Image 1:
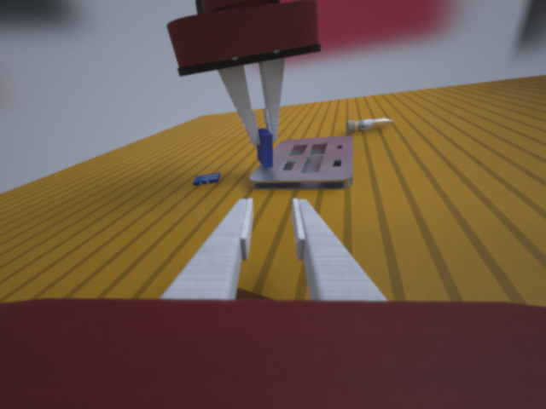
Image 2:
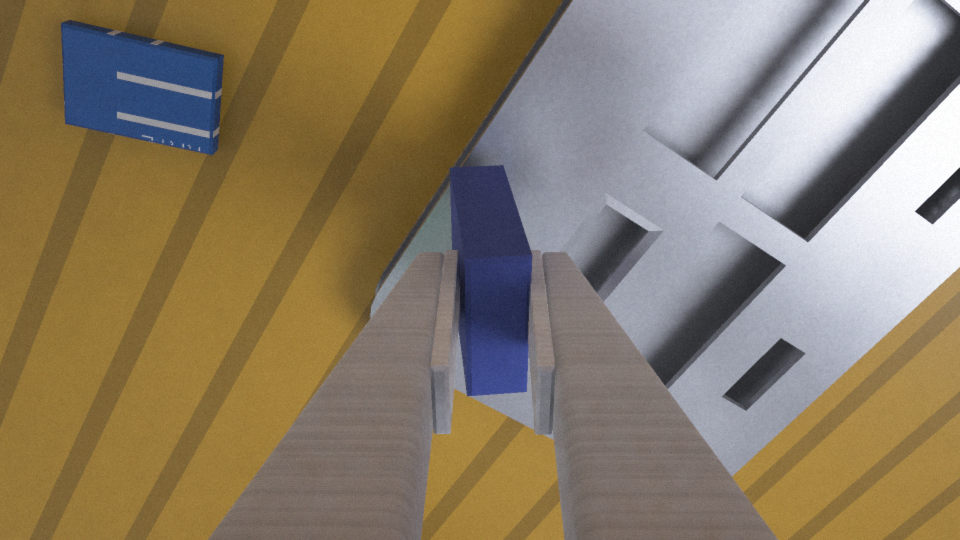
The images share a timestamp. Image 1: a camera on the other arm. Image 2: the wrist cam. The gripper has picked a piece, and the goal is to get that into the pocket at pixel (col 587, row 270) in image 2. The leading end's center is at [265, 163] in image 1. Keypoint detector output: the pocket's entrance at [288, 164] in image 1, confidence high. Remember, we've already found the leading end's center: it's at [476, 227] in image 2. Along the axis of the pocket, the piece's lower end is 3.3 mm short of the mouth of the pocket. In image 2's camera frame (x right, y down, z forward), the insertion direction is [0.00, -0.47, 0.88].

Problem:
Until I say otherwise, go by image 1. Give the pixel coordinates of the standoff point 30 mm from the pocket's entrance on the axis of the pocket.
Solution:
[285, 135]
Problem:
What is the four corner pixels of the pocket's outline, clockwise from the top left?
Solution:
[286, 160], [296, 160], [291, 169], [280, 169]
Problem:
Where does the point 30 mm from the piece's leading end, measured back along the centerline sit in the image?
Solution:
[264, 134]
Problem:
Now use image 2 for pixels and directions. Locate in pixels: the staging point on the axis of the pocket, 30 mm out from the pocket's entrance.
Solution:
[611, 355]
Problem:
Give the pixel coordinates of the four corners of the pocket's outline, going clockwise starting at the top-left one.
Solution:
[607, 206], [649, 233], [569, 329], [528, 305]
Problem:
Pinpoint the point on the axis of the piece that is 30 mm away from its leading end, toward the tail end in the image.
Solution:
[495, 318]
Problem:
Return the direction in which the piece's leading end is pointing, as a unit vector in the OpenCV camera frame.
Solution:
[-0.10, -0.52, 0.85]
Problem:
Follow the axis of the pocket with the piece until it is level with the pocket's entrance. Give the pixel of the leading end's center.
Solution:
[476, 220]
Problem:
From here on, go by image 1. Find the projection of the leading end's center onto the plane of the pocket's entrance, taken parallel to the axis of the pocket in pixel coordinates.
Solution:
[265, 166]
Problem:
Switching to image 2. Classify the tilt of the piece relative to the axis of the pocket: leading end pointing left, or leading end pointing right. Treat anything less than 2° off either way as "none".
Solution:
left
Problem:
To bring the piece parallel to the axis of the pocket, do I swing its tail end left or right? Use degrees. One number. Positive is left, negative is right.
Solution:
5
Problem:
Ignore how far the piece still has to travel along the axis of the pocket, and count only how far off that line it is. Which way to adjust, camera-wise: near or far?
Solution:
Far.
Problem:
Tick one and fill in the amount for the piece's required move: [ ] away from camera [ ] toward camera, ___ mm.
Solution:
Away from camera, 14.7 mm
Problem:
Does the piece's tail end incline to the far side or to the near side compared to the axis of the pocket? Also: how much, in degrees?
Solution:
far side, 5°
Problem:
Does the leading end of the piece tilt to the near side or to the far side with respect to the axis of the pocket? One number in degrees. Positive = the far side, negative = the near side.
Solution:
-5
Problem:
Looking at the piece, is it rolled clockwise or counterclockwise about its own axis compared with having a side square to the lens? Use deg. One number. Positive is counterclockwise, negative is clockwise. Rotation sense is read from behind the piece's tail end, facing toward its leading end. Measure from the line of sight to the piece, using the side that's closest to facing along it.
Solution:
-10
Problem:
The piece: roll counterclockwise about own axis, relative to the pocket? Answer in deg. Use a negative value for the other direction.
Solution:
33
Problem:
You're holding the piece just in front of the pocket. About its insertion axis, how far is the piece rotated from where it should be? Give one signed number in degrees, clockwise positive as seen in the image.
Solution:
-33°
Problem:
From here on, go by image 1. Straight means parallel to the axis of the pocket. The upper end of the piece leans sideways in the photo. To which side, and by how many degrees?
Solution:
Right, 7°
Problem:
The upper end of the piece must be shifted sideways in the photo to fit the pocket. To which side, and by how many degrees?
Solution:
Left, 7°
